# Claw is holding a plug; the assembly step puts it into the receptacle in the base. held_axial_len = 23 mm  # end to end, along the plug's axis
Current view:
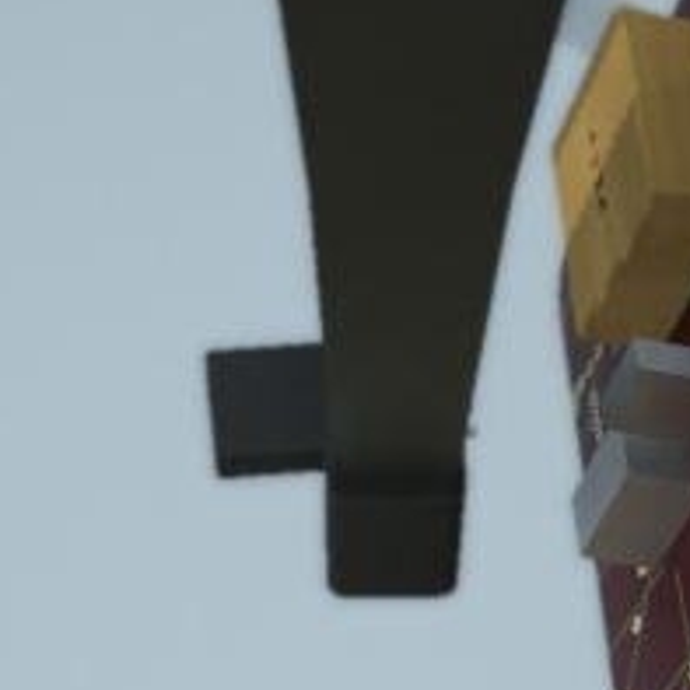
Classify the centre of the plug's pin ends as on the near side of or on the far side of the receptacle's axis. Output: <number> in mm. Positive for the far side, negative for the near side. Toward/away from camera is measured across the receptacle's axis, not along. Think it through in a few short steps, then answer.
Tip at (470, 394), receptacle at (596, 170)
Gap along the axis ≈ 2.4 mm
Pushed straight in, it lands at (497, 399)
Its miss has a component of 52.1 px to the far side
Scale that way ≈ 3.7 px/mm
Offset = 52.1 / 3.7 = 14.1 mm
Answer: +14.1
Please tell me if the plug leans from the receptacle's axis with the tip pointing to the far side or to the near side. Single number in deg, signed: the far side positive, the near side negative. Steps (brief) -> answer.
If it were straight, the plug would be seen about 73° from end-on
It's seen about 81° from end-on
Its tail end leans 81 - 73 = 8° to the far side, so its tip points to the near side
Answer: -8
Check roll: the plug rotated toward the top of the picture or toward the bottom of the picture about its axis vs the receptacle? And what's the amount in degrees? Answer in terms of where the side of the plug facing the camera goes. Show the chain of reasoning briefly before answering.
Across its tip, its midline runs from (464, 355) to (477, 435)
Matched to the receptacle, that would run from (463, 360) to (478, 430)
So it's rolled about 9° toward the bottom of the picture
Answer: 9° down
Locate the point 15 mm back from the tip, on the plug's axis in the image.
(300, 408)
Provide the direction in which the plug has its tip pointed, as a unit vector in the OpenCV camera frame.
[0.99, -0.09, 0.06]
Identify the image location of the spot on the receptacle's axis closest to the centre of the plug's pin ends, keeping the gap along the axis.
(567, 165)
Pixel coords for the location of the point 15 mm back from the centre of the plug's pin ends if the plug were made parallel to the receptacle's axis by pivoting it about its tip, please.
(306, 366)
